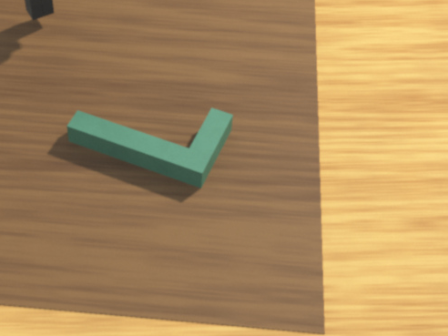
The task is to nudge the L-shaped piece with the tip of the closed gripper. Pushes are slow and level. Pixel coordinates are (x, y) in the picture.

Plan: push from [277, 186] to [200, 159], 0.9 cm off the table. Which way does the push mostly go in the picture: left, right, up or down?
left

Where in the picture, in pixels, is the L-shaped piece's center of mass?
[159, 145]

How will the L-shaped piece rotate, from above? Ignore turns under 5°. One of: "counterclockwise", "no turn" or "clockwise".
no turn
